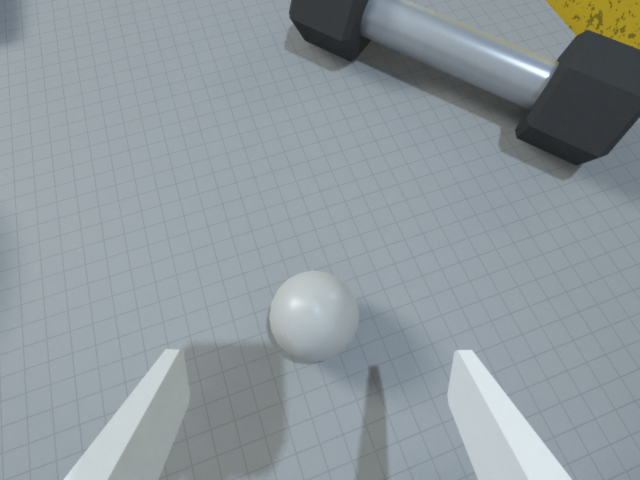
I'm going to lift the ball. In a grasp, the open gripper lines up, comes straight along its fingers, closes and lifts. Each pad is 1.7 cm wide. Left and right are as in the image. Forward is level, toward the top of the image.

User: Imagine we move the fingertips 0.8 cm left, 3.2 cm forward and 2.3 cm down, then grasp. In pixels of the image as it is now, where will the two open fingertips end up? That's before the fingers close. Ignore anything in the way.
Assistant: (197, 279) and (394, 280)

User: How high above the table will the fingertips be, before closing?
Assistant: 4.4 cm

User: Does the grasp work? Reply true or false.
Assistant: false
